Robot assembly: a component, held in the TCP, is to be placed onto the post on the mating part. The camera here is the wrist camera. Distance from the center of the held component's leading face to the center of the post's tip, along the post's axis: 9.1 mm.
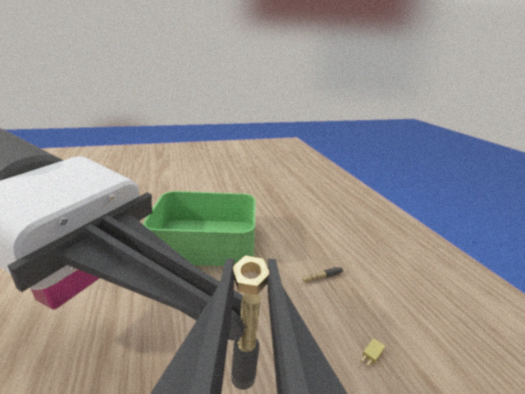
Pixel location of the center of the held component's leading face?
(250, 280)

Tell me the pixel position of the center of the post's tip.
(251, 297)

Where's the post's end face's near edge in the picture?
(251, 304)

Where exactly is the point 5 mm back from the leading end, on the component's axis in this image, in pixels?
(250, 274)

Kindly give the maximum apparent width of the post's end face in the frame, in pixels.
18 px

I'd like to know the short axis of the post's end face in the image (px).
14 px

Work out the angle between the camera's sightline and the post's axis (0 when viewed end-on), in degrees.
43°

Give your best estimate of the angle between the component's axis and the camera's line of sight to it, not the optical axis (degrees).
35°

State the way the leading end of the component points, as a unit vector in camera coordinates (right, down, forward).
[-0.03, 0.77, 0.64]

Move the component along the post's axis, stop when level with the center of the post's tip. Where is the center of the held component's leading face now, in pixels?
(249, 293)

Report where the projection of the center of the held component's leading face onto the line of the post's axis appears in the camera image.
(253, 284)

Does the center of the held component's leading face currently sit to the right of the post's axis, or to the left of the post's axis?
Left

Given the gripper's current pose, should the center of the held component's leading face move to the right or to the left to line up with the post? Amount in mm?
Right, 1.4 mm

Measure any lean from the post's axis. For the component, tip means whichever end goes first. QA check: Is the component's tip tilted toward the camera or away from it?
The tip is tilted 11° away from the camera.

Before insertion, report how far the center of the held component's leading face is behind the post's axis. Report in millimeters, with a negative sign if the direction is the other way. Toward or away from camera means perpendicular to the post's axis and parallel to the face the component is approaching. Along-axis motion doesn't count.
2.7

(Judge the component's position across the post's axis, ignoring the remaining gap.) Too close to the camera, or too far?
Too far.
